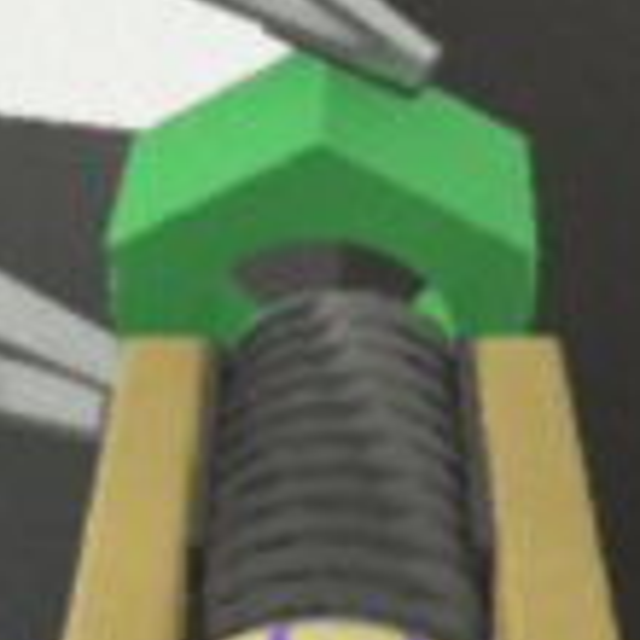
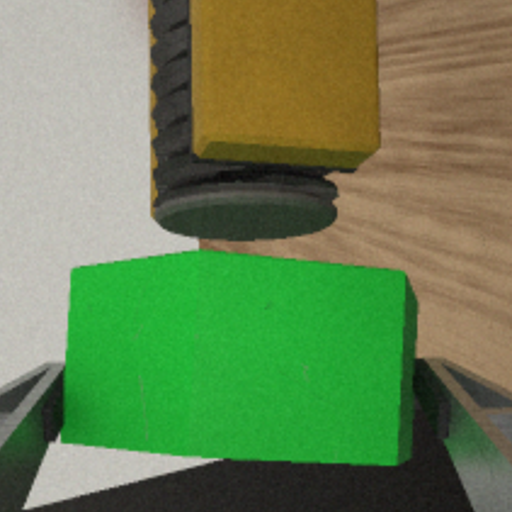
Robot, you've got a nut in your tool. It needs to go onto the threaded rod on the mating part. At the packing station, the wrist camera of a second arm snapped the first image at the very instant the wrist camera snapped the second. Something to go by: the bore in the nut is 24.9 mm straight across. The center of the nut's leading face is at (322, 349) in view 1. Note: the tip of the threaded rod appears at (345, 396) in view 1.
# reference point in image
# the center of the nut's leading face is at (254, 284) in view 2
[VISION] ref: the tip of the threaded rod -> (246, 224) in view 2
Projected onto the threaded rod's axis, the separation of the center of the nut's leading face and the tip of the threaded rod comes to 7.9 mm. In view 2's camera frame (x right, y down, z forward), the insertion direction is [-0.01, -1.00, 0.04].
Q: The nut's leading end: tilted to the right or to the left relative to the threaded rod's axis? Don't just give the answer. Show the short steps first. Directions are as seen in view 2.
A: Leading end at (254, 284)
20 mm back along its center line: (245, 447)
If it were straight, that would be at (256, 447)
The difference has a component of 10.7 px to the left
At about 8.18 px/mm, that's 10.7 / 8.18 = 1.3 mm
Its rear end leans asin(1.3 / 20) = 4° that way, so its leading end points to the right
Final answer: Right
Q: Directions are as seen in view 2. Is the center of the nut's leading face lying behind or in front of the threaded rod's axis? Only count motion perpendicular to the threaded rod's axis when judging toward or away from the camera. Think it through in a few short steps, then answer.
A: View 2: leading end at (254, 284), threaded rod at (246, 224)
View 1: leading end at (322, 349), threaded rod at (345, 396)
Let g be the gap along the axis, d the offset away from view 2's camera, and s the offset to the right in view 2
s ≈ 0.9 mm
In view 2 it looks 7.3 mm out along the axis: 0.98 g + 0.21 d = 7.3
In view 1 it looks -2.4 mm across the axis (right is positive): 0.97 d - 0.24 s = -2.4
Solving: g = 7.9 mm, d = -2.3 mm
Final answer: In front
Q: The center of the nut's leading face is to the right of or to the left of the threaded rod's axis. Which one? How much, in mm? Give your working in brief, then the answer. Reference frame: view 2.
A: Leading end at (254, 284), threaded rod at (246, 224)
Gap along the axis ≈ 7.9 mm
Pushed straight on, it lands at (253, 220)
Its miss has a component of 7.6 px to the right
Scale that way ≈ 8.02 px/mm
Offset = 7.6 / 8.02 = 0.9 mm
Final answer: Right, 0.9 mm
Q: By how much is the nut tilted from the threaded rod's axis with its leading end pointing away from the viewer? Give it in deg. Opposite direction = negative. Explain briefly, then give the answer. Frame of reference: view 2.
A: If it were straight, the nut would be seen about 82° from end-on
It's seen about 81° from end-on
Its rear end leans 82 - 81 = 1° toward the viewer, so its leading end points away from the viewer
Final answer: 1
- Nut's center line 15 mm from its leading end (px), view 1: (329, 259)
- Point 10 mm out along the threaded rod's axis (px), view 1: (348, 335)
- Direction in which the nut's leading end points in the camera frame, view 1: [-0.03, 0.66, -0.75]
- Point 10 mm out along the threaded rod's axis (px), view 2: (246, 303)
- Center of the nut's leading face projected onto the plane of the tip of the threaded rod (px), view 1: (319, 398)
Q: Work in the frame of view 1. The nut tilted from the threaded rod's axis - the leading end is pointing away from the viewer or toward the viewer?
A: Away
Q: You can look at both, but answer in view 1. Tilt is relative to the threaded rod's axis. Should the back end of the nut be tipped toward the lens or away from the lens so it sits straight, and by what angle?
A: Away from the lens, 4°
